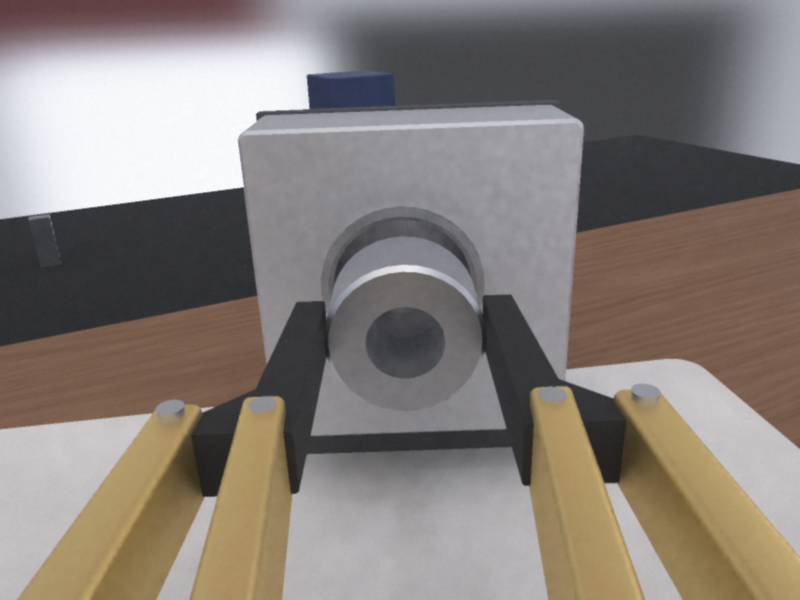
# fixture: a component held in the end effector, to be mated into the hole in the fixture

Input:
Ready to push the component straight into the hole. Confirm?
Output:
Yes. It's lined up and straight, so slide it straight in.
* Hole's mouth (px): (402,288)
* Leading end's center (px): (404,305)
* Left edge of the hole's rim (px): (333,291)
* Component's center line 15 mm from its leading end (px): (404,330)
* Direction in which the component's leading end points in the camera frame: [-0.01, -0.39, 0.92]
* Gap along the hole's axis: 12.1 mm
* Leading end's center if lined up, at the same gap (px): (403,306)
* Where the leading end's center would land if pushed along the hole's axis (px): (403,287)
